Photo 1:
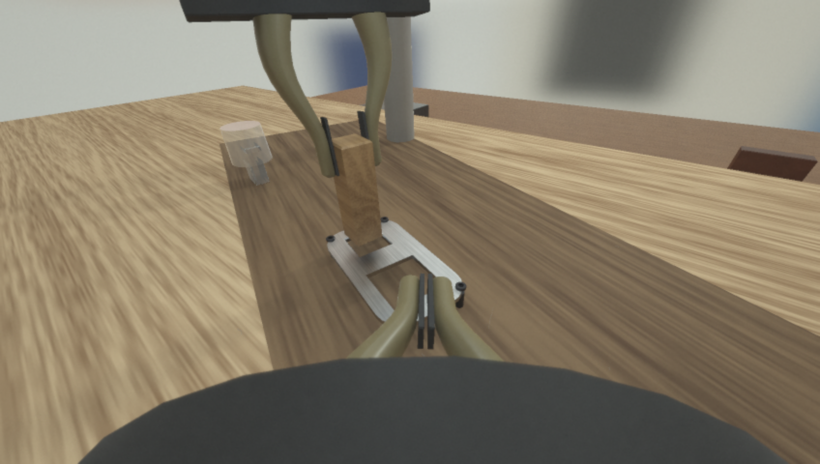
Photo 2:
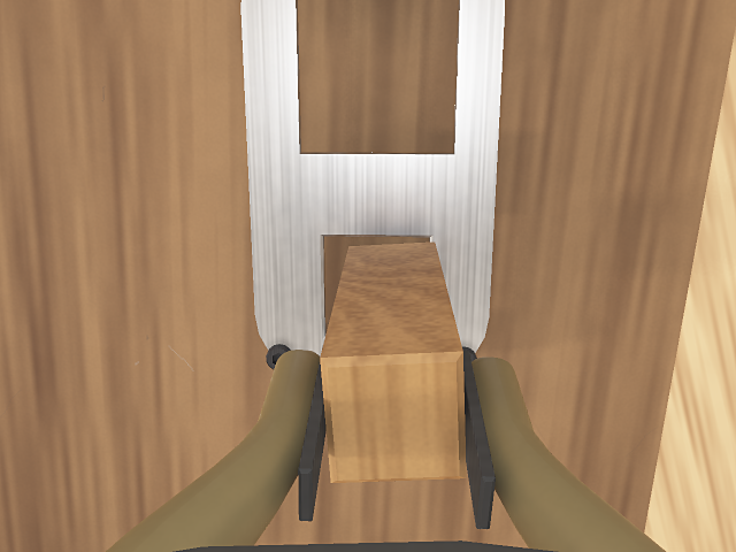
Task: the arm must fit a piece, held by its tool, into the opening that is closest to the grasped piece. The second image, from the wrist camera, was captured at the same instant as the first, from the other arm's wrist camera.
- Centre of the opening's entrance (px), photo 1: (367, 241)
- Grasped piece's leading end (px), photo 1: (363, 236)
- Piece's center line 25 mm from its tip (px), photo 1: (358, 202)
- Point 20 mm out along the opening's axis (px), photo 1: (364, 216)
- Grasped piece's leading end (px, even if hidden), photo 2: (394, 284)
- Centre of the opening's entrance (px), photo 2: (376, 288)
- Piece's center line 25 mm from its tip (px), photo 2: (394, 323)
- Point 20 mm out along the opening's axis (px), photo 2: (373, 317)
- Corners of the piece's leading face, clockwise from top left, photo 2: (354, 249), (430, 245), (433, 317), (358, 321)
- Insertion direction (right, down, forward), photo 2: [0.03, -0.27, 0.96]
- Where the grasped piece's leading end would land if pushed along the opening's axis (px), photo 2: (393, 274)
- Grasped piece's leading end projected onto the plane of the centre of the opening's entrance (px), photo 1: (364, 245)
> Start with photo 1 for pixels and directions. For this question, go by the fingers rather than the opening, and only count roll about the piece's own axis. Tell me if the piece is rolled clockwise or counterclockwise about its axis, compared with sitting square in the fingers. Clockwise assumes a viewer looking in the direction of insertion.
Counterclockwise
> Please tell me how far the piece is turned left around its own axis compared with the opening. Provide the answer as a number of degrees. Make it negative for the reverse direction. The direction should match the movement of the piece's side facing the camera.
-4
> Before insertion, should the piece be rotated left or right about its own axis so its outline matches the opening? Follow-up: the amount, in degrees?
4° left
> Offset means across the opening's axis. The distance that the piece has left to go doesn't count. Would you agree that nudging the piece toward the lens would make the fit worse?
Yes
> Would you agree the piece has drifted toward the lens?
Yes
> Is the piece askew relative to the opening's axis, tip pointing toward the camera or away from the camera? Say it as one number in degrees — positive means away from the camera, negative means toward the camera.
0
